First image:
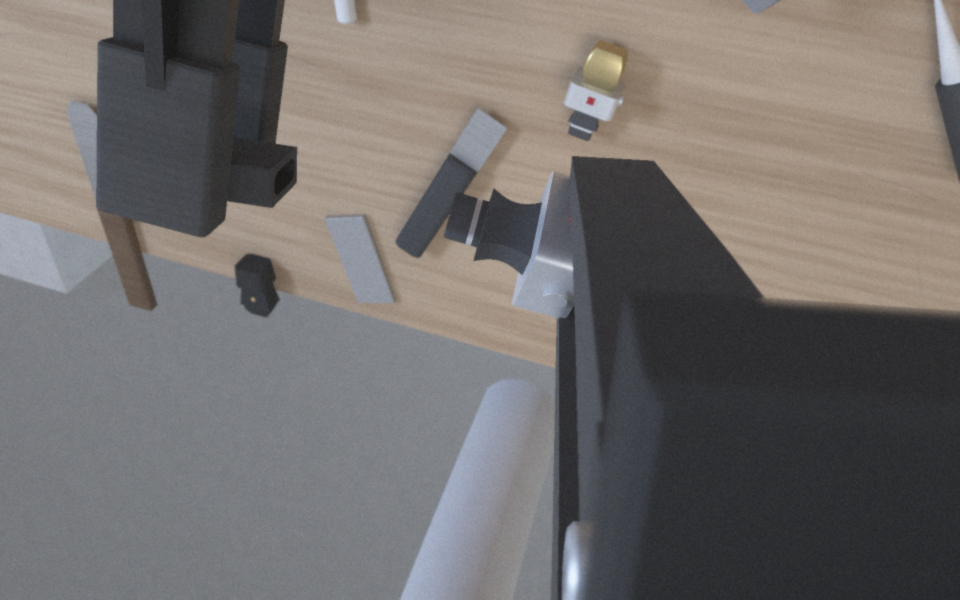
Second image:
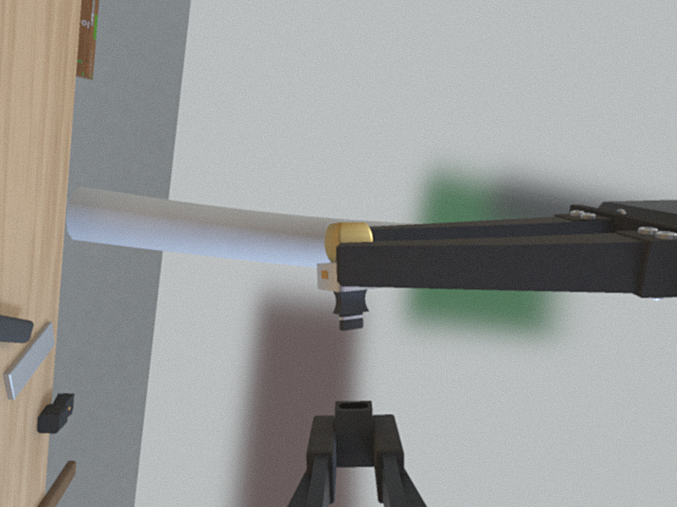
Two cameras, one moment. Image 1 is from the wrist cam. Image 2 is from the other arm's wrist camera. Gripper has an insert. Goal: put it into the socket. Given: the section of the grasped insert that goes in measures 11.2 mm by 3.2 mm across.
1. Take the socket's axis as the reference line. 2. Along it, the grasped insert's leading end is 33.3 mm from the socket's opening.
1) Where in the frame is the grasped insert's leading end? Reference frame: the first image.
(449, 214)
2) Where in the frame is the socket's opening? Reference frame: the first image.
(284, 176)
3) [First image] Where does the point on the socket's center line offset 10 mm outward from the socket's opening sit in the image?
(334, 184)
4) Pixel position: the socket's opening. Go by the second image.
(353, 405)
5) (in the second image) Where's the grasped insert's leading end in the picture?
(351, 329)
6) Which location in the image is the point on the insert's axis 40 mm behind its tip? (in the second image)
(348, 233)
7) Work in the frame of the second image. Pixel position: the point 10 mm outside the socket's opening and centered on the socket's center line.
(352, 383)
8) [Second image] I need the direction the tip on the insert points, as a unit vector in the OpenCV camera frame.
[0.04, 1.00, 0.00]
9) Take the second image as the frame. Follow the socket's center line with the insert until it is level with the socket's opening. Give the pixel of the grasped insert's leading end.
(353, 402)
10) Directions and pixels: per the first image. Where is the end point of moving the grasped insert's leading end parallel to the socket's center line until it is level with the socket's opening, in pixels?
(284, 189)
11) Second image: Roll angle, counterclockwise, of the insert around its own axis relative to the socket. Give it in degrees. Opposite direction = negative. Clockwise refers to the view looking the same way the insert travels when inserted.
30
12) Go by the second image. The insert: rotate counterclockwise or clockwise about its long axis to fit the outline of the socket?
clockwise
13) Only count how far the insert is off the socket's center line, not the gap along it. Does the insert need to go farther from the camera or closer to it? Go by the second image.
Closer to the camera, by 2.6 mm.
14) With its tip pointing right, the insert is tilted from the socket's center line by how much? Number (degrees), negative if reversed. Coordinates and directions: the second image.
1
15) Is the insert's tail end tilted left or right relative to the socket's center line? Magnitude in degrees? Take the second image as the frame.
left, 1°
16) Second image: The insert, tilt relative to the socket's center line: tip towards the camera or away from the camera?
towards
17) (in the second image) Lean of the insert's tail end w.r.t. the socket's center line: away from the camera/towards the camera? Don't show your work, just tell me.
away
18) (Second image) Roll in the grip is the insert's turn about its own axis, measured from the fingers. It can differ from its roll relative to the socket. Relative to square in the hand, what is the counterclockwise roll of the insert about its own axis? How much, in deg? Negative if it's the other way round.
30
